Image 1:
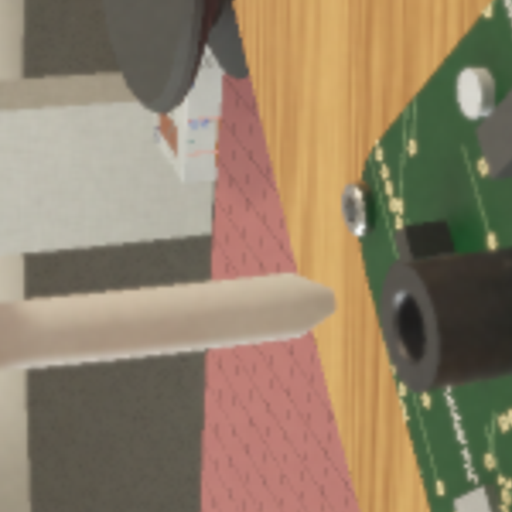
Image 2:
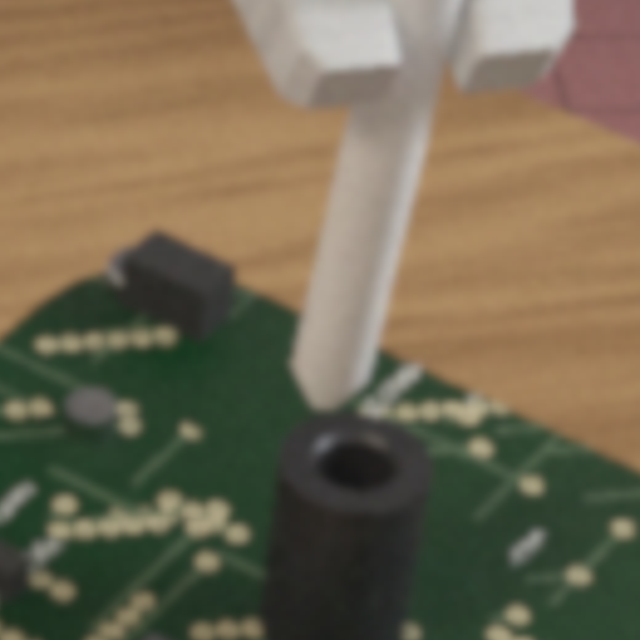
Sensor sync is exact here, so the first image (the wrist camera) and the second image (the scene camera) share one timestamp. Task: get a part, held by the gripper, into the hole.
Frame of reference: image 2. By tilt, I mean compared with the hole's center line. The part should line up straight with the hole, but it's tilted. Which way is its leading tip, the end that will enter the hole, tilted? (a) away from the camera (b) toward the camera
a

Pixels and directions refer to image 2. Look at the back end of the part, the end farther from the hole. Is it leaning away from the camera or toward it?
Toward it

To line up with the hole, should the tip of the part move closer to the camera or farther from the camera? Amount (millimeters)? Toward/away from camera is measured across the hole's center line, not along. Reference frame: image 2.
Farther, 2 mm

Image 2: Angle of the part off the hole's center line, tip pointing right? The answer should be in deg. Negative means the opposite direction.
-4

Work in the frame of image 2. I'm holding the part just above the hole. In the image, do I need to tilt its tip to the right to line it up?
Yes
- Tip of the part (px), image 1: (332, 300)
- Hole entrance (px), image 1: (408, 328)
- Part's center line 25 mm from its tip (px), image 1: (34, 333)
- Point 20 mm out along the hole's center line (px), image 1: (186, 362)
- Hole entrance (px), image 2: (355, 461)
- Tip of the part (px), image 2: (323, 399)
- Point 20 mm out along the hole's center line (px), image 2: (388, 243)
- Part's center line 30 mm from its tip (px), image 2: (398, 79)
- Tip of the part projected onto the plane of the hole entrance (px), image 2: (313, 472)
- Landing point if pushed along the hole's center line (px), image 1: (407, 289)

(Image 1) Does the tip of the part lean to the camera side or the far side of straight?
It leans to the camera side, by 6°.

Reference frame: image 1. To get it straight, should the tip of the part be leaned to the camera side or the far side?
Lean it 6° to the far side.
